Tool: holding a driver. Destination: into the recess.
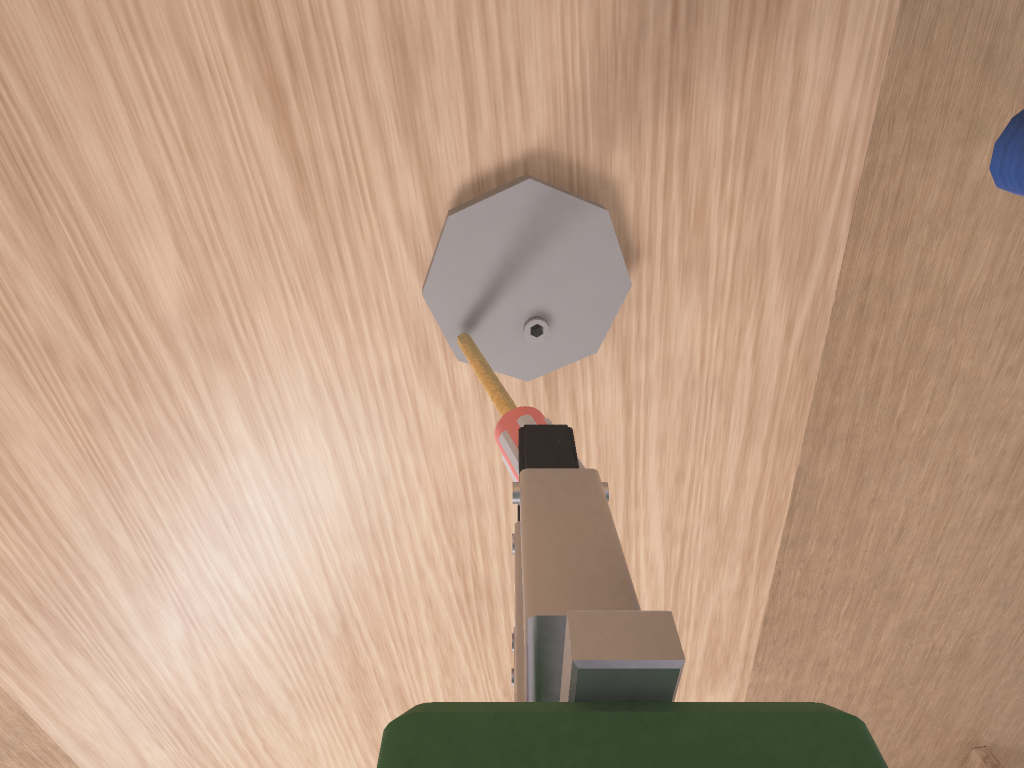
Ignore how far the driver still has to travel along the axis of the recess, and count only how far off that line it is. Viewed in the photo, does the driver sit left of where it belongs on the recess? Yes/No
Yes
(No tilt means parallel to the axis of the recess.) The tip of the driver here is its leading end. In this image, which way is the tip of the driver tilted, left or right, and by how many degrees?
Left, 12 degrees
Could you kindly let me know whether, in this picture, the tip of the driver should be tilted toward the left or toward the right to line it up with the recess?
The tip should be tilted toward the right.
